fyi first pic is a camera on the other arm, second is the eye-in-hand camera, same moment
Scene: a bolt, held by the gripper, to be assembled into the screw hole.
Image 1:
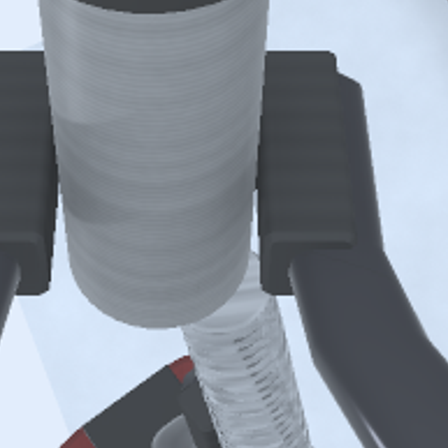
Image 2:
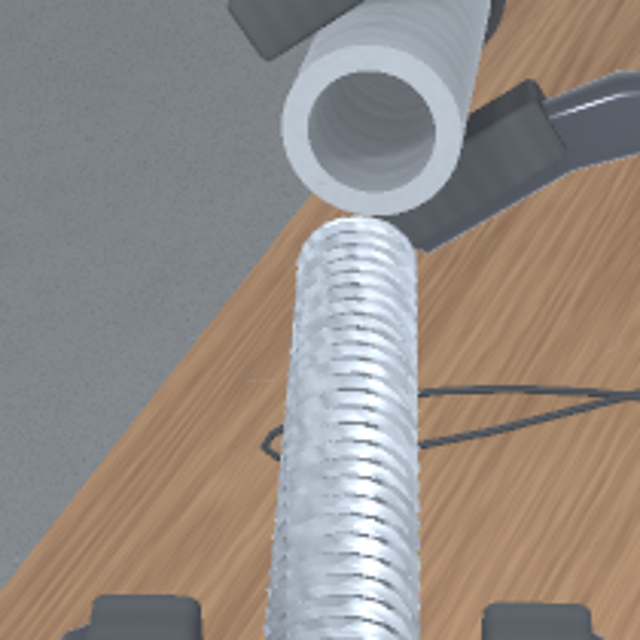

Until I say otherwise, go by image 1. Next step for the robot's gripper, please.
Swing the bolt's rear end 9.9 degrees to the left, pivoting on its tip. Move the bolt 5.6 mm to the left and 3.3 mm nearer to the camera. Then slide it straight in.
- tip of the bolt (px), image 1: x=220, y=285
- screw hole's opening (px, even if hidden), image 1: x=159, y=246
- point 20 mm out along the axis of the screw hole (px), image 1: x=161, y=355
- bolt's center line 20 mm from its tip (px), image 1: x=248, y=382
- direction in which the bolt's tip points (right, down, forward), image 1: [-0.17, -0.69, -0.71]
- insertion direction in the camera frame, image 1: [0.01, -0.69, -0.73]
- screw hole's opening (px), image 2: x=371, y=132
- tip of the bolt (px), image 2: x=358, y=263
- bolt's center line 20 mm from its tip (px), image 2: x=351, y=417
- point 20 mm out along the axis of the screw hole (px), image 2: x=338, y=232
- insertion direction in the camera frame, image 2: [0.13, -0.54, 0.83]
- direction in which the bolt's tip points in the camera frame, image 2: [0.02, -0.65, 0.76]
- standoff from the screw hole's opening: 12.1 mm
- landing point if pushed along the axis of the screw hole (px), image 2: x=376, y=202
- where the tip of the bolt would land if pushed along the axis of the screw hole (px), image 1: x=224, y=214
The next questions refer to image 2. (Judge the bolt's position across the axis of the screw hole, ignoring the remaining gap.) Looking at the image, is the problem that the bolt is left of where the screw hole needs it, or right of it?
It's right of it.
